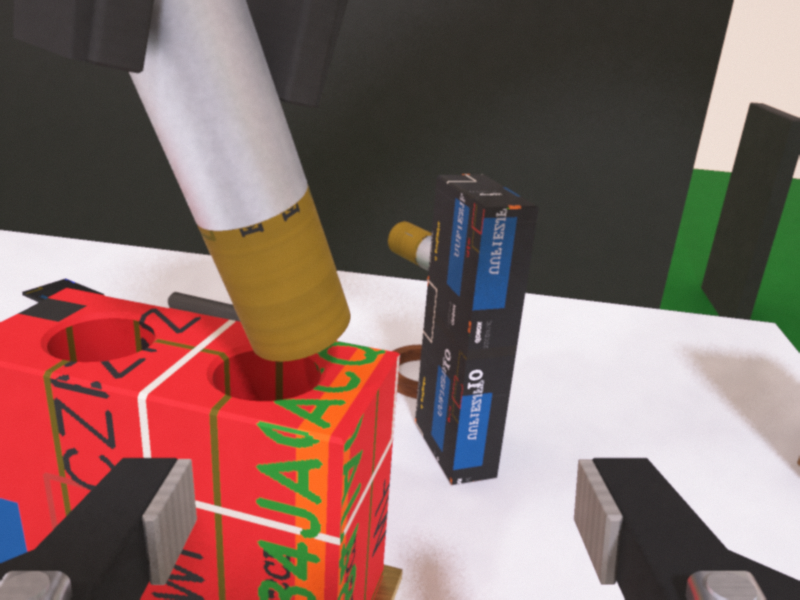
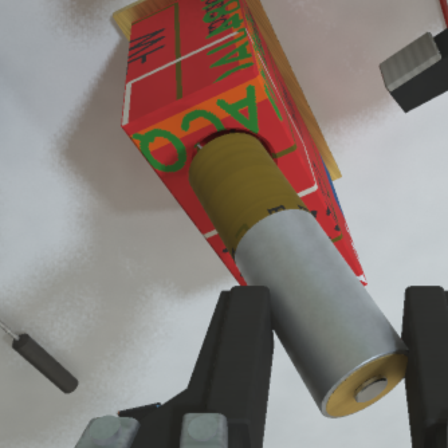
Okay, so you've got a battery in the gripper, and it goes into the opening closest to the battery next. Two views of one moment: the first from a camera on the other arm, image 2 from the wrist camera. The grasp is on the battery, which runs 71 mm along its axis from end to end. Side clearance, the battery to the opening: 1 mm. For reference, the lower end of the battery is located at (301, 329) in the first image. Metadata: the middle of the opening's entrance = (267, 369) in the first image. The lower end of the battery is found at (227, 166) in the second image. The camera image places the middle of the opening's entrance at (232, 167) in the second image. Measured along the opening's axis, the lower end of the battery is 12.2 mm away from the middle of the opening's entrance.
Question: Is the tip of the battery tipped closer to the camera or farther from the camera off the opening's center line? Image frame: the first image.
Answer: Farther
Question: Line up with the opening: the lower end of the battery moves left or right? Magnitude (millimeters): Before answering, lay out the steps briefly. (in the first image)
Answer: Tip at (301, 329), opening at (267, 369)
Gap along the axis ≈ 12.2 mm
Pushed straight in, it lands at (301, 381)
Its miss has a component of 33.8 px right
Scale that way ≈ 4.76 px/mm
Offset = 33.8 / 4.76 = 7.1 mm
Answer: Left, 7.1 mm
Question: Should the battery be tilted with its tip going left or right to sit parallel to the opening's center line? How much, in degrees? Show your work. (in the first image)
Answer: Tip at (301, 329)
50 mm back along its center line: (208, 89)
If it were straight, that would be at (304, 72)
The difference has a component of 95.7 px left
At about 6.03 px/mm, that's 95.7 / 6.03 = 15.9 mm
Its back end leans asin(15.9 / 50) = 19° that way, so its tip points right
Answer: Left, 19°
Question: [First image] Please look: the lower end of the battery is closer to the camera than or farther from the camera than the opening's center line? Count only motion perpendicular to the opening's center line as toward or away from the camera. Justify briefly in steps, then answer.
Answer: The first image: tip at (301, 329), opening at (267, 369)
The second image: tip at (227, 166), opening at (232, 167)
Let g be the gap along the axis, d the offset away from the first image's camera, and s the offset to the right in the first image
s ≈ 7.1 mm
In the first image it looks 7.9 mm out along the axis: 0.87 g + 0.5 d - 0.01 s = 7.9
In the second image it looks -1.4 mm across the axis (right is positive): -0.71 d - 0.71 s = -1.4
Solving: g = 12.1 mm, d = -5.1 mm
Answer: Closer
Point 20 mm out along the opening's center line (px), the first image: (266, 284)
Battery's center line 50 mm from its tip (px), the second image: (319, 310)
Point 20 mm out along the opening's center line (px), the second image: (239, 210)
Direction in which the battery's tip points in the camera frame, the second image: [-0.49, -0.68, 0.54]
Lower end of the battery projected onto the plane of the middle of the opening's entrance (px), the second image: (223, 141)
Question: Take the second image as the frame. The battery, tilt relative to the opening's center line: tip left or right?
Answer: Left
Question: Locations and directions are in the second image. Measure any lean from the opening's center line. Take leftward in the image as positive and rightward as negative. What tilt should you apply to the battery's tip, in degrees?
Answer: -18°
